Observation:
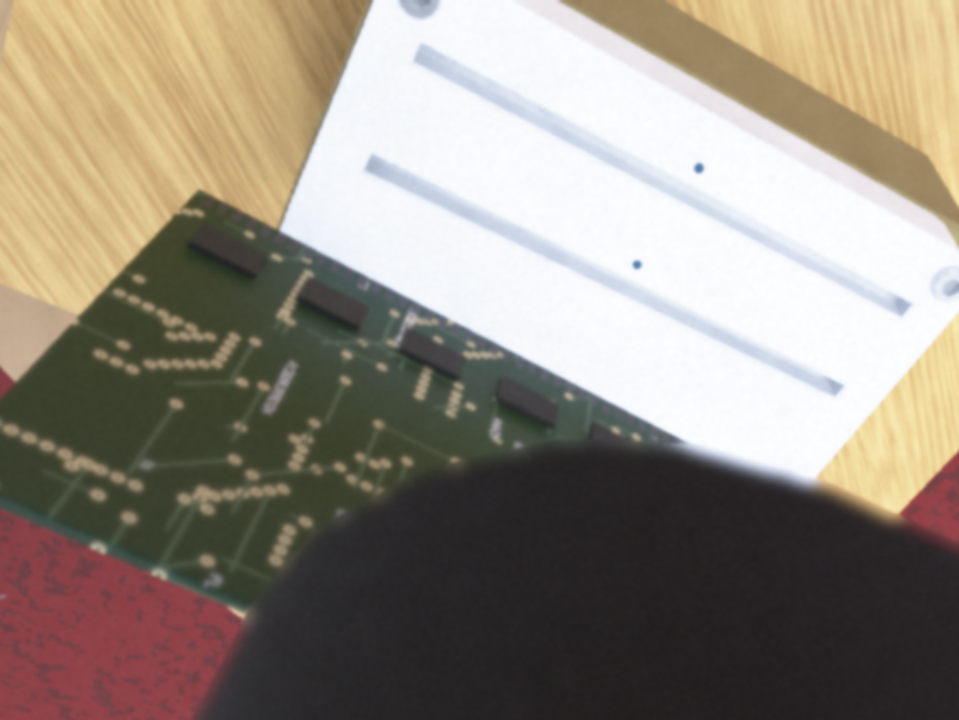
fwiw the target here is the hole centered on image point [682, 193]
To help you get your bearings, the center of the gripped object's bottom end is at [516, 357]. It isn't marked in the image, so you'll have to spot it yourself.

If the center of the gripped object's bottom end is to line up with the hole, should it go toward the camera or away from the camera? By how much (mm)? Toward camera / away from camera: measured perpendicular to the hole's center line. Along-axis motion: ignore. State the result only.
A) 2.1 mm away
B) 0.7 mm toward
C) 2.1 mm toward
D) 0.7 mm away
C
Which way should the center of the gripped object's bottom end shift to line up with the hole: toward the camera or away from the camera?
Toward
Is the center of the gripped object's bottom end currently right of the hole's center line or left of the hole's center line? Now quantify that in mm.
Left, 27.5 mm
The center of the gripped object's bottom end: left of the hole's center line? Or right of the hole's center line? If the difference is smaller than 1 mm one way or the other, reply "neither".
Left
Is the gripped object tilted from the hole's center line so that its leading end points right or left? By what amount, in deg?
Right, 3.8 deg
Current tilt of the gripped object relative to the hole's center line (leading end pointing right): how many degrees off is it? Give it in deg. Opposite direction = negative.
3.8
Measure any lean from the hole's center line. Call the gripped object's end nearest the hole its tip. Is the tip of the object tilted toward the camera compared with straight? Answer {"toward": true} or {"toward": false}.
{"toward": false}
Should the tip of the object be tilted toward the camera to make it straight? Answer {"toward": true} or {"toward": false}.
{"toward": true}
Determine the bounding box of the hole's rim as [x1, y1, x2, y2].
[415, 45, 911, 318]
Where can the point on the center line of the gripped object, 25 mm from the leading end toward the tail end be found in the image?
[496, 449]
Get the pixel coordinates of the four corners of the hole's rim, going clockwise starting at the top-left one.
[424, 45], [911, 303], [898, 318], [415, 65]
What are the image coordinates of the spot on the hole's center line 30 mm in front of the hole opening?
[700, 282]
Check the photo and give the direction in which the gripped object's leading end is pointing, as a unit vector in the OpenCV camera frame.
[0.06, -0.58, 0.81]
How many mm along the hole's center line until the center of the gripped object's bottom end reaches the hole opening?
42.7 mm
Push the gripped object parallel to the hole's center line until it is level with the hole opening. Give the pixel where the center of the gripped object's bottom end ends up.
[521, 220]
